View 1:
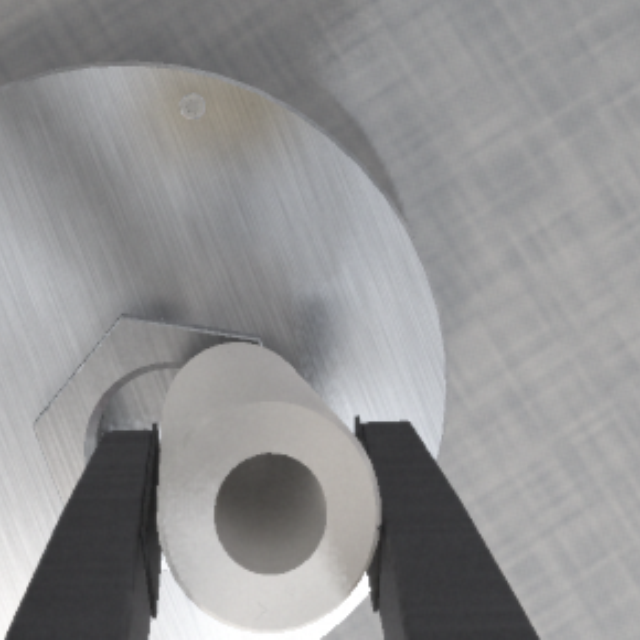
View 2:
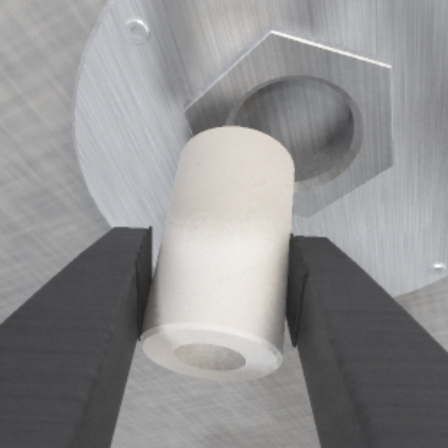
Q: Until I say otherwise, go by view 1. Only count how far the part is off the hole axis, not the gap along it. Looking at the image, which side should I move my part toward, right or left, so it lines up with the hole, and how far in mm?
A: Left, 13 mm
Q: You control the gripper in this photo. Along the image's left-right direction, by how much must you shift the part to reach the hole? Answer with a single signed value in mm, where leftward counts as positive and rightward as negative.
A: +13 mm
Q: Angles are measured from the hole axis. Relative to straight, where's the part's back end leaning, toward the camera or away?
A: It's leaning toward the camera.
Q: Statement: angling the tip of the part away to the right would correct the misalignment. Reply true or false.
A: true
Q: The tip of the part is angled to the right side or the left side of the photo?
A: It is angled to the left side.
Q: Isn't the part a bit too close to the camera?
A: Yes
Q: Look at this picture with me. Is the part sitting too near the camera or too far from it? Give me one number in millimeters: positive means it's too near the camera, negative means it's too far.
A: +8 mm
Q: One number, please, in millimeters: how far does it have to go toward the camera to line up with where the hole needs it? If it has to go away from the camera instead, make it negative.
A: -8 mm
